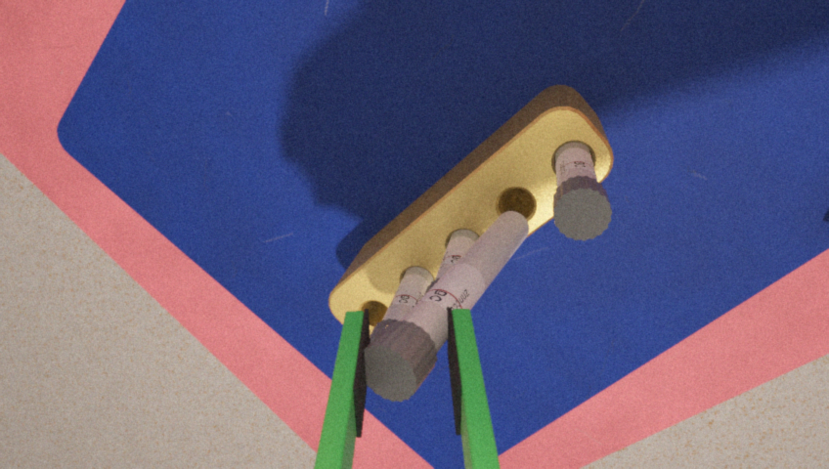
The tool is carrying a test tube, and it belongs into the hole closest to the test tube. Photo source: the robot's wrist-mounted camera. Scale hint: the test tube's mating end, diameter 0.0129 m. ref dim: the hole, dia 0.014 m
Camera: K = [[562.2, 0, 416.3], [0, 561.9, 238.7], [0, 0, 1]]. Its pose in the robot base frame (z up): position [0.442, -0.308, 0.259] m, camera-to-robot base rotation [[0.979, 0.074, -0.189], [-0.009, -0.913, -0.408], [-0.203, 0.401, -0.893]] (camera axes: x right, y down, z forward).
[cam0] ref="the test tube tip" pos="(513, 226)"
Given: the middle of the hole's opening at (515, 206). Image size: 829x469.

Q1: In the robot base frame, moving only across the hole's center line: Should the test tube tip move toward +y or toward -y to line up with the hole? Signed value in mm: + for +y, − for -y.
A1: 5.3
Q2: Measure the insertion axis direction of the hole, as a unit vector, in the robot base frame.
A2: [0.00, 0.00, -1.00]
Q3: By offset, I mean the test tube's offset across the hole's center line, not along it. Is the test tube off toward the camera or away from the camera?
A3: away from the camera
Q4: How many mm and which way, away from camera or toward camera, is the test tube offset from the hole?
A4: 5.3 mm away from the camera.
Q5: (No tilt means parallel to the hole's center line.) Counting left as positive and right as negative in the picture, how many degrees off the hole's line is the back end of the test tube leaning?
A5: 15°
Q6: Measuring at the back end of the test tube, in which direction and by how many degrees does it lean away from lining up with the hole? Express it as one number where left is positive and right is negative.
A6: +15°
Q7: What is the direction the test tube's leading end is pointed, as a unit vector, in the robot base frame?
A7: [0.26, 0.01, -0.97]
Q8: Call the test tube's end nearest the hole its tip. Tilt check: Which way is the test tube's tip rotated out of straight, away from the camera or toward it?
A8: The tip is rotated 2° toward the camera.
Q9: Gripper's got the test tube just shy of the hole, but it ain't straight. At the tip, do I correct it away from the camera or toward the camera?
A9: Away
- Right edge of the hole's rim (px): (533, 208)
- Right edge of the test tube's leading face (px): (528, 229)
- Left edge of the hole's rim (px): (498, 203)
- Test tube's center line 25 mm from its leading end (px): (491, 251)
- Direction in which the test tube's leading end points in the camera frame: [0.45, -0.38, 0.81]
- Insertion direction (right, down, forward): [0.20, -0.40, 0.89]
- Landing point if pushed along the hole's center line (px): (514, 218)
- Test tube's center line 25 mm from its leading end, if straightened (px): (509, 253)
